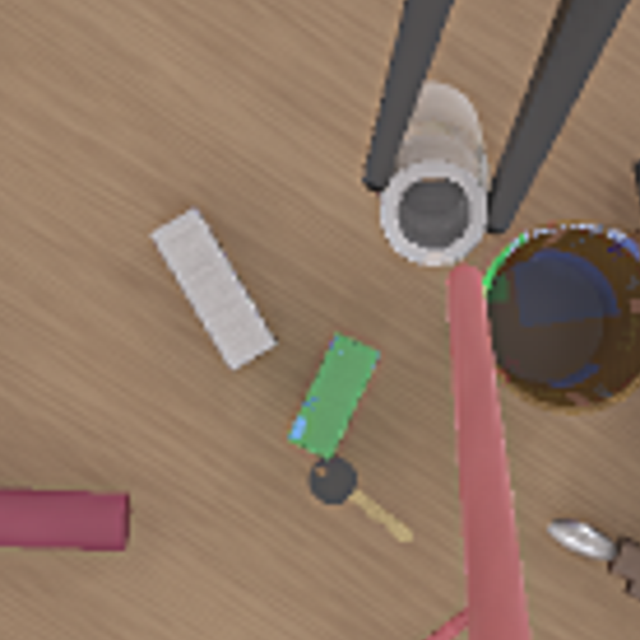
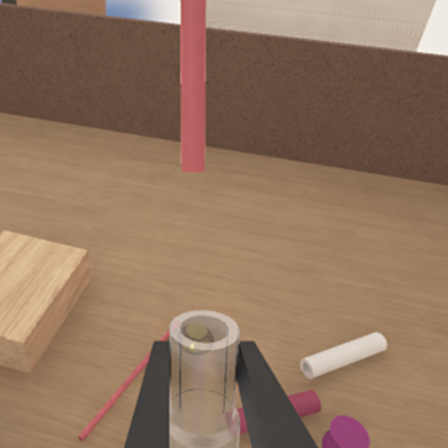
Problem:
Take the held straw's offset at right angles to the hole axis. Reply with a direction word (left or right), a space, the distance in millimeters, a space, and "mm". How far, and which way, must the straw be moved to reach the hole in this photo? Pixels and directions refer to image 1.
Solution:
left 5 mm

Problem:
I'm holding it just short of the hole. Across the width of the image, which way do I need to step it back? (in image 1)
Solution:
To the left.

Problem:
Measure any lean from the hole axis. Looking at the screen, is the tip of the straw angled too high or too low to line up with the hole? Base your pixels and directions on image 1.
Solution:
Too high

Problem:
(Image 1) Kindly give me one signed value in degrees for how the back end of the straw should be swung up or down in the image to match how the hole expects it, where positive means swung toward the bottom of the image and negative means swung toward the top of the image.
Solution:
-3°
